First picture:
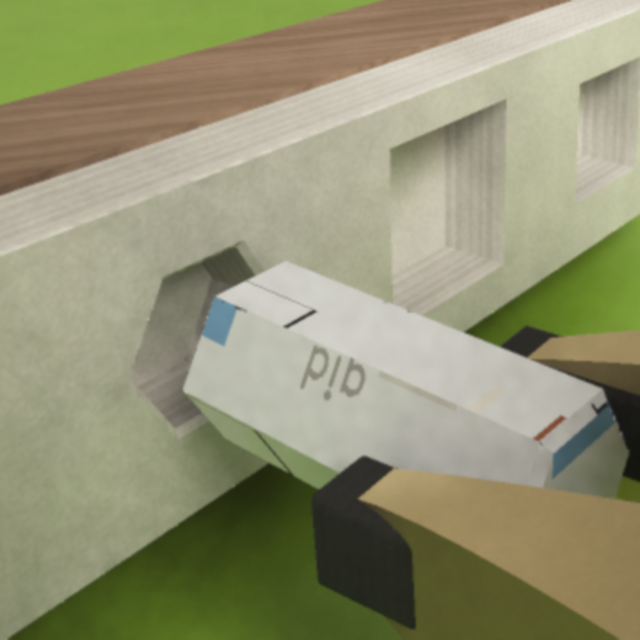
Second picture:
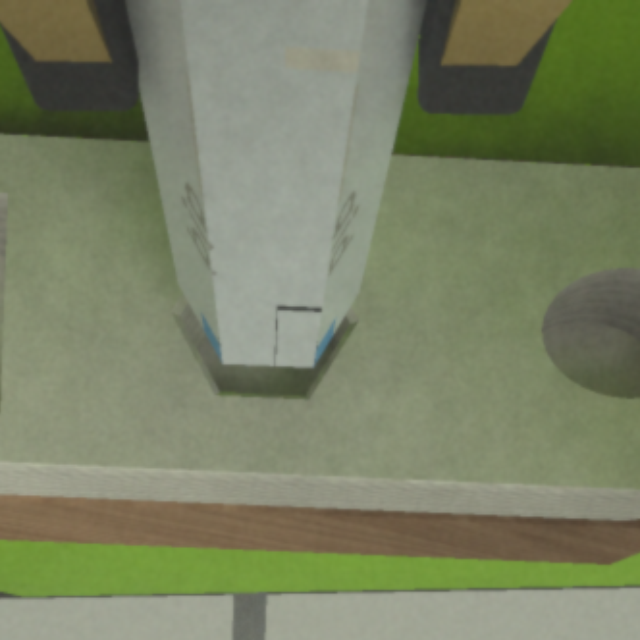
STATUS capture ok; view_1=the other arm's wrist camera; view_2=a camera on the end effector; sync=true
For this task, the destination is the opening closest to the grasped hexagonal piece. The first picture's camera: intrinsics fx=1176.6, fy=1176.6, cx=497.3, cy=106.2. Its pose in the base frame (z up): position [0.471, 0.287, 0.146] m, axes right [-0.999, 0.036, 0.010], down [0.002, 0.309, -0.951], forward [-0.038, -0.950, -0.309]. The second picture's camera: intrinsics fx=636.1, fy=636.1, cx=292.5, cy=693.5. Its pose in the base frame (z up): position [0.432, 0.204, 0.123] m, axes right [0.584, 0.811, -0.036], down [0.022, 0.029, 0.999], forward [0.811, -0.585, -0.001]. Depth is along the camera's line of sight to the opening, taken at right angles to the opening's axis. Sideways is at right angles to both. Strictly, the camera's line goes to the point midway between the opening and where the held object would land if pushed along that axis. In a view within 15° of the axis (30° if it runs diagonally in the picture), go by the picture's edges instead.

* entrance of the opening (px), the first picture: [210, 339]
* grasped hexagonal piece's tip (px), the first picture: [249, 346]
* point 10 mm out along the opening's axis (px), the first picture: [264, 361]
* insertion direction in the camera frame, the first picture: [-0.82, -0.18, 0.54]
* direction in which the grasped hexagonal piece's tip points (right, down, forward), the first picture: [-0.80, -0.21, 0.55]
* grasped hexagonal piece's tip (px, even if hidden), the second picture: [269, 294]
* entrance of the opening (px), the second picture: [265, 315]
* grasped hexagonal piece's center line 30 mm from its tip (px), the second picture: [272, 67]
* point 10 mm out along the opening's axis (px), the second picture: [263, 270]
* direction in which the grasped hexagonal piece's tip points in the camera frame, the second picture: [-0.05, 0.02, 1.00]
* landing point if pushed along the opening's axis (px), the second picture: [270, 330]
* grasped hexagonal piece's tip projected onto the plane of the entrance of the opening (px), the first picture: [205, 327]
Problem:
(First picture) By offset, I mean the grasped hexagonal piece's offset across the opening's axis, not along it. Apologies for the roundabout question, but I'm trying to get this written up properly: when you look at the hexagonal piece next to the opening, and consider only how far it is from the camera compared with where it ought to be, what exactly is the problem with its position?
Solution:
It's too close to the camera
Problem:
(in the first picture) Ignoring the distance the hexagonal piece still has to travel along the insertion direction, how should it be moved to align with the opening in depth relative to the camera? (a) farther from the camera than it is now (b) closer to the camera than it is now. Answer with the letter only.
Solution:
a
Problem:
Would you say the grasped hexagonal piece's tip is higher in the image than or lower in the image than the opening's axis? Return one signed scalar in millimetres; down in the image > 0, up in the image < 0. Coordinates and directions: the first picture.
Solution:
-1.1
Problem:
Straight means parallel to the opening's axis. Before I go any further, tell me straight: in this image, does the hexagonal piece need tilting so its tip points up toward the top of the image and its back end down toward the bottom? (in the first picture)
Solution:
No
